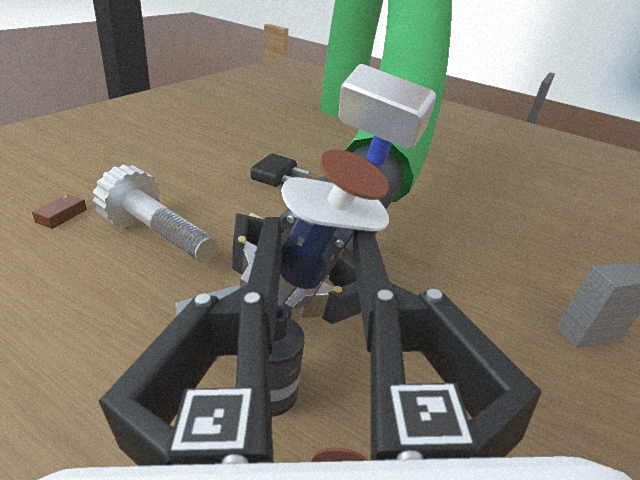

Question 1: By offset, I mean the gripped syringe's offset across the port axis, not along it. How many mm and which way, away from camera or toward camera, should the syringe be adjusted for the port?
1 mm toward the camera.
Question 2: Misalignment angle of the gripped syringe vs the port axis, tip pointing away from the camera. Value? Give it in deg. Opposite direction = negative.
6
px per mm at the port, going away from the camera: 1.5
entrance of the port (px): [275, 312]
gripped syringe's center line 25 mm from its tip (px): [298, 274]
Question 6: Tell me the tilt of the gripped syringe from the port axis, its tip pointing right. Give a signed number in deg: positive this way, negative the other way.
-17
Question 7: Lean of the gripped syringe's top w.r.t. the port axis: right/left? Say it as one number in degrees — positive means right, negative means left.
17
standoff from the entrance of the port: 2 mm
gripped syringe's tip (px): [279, 308]
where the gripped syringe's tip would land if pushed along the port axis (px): [278, 311]
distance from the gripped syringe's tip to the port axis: 2 mm
